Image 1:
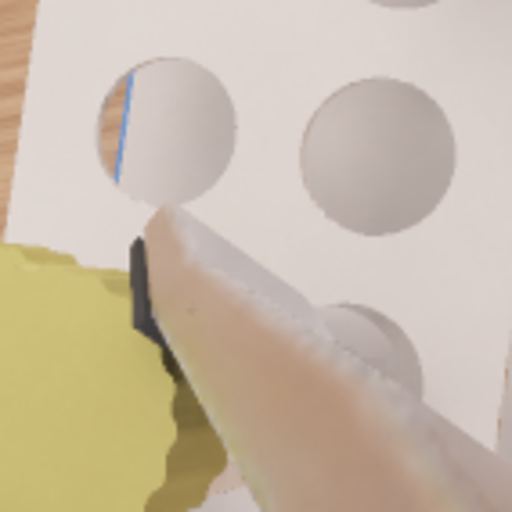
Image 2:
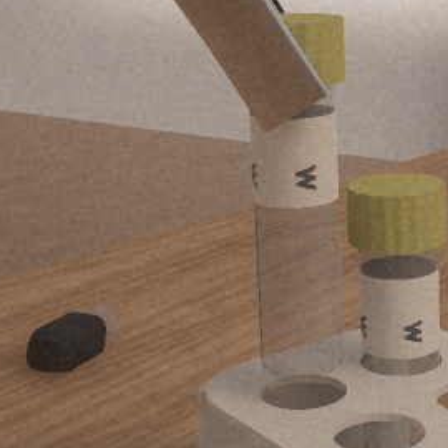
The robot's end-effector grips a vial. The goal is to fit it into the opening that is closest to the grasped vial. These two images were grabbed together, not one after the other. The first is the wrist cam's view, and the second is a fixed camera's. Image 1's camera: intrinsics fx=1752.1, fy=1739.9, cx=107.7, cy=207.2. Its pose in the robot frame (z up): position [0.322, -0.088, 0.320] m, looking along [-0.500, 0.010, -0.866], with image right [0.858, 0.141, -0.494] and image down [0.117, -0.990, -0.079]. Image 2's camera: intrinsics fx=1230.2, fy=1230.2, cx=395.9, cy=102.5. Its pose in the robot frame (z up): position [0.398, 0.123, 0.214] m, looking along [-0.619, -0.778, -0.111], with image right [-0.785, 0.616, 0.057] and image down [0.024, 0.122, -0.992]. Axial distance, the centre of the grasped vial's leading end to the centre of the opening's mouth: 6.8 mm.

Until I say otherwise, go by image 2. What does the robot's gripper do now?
It's lined up and straight, so slide it straight in.
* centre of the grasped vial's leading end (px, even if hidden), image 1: (327, 384)
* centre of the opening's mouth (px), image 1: (344, 382)
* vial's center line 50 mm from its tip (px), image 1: (175, 399)
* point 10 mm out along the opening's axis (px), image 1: (320, 385)
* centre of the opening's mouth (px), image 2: (303, 391)
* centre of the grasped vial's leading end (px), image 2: (303, 363)
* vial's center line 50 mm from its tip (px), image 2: (294, 151)
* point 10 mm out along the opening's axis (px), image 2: (302, 350)
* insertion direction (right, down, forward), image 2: [0.03, 0.98, 0.18]
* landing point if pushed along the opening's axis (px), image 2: (304, 391)
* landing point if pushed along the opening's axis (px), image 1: (343, 382)
